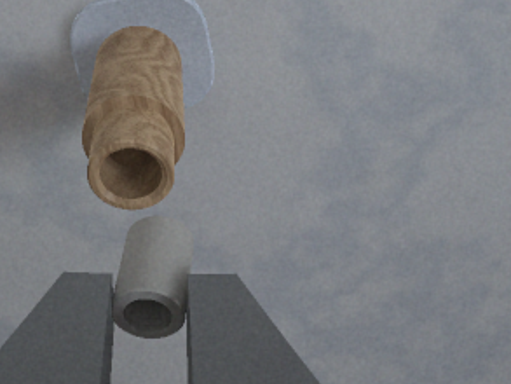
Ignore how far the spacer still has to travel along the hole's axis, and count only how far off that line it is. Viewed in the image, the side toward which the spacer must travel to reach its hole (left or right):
Left
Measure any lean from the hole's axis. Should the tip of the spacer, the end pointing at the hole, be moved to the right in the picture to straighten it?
No
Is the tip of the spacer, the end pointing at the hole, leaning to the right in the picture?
Yes
